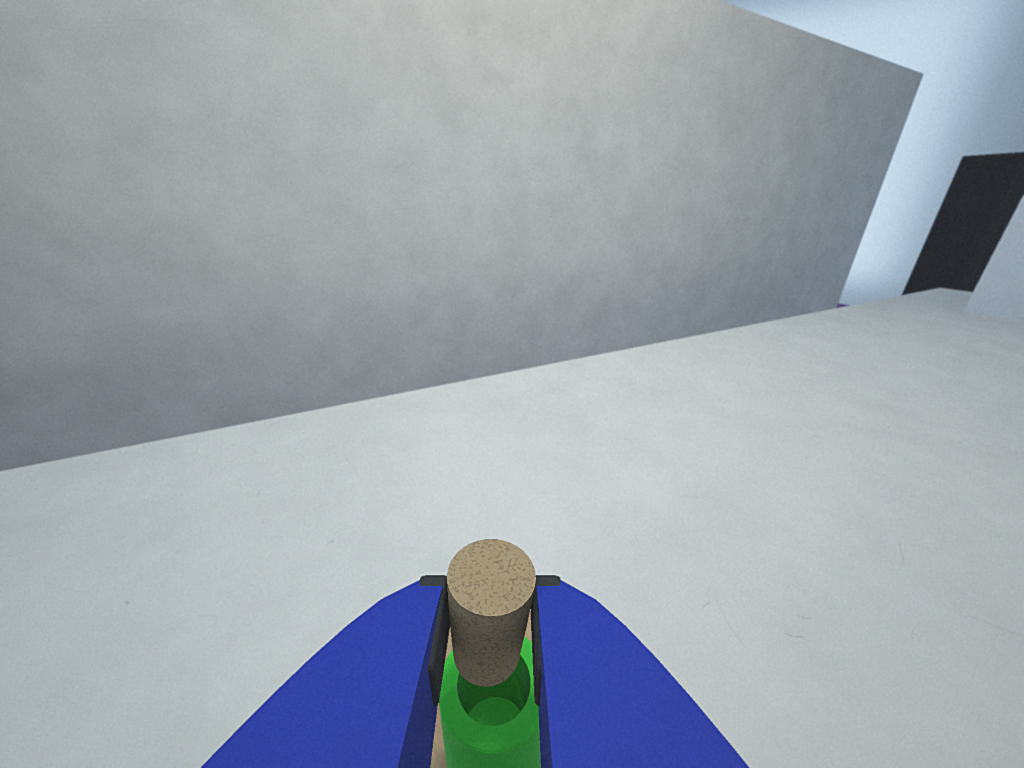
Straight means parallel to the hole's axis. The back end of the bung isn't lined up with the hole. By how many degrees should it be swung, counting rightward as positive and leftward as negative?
-3°
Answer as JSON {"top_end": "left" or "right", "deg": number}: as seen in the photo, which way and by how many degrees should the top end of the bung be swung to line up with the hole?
{"top_end": "left", "deg": 3}
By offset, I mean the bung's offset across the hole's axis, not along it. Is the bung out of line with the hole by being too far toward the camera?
No
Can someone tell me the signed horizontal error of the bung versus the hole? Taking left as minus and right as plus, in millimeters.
-2 mm
